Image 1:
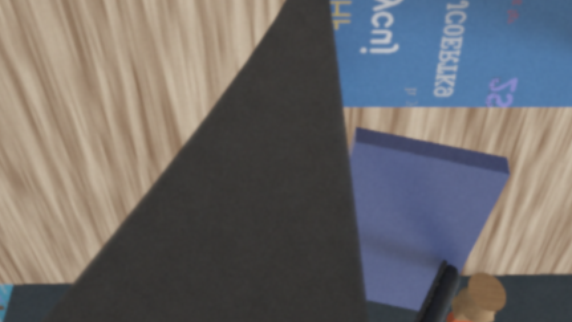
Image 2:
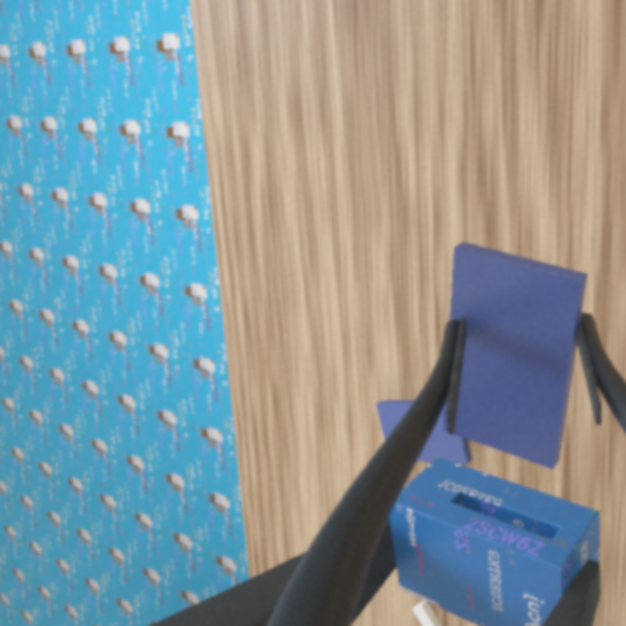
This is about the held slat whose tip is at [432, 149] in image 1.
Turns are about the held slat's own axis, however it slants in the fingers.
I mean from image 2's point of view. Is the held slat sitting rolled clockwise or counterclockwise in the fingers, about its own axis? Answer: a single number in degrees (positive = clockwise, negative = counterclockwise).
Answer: 25
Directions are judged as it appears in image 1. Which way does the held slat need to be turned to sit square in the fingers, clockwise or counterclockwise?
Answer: Clockwise
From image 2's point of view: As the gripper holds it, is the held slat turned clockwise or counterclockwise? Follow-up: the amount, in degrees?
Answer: Clockwise, 25°
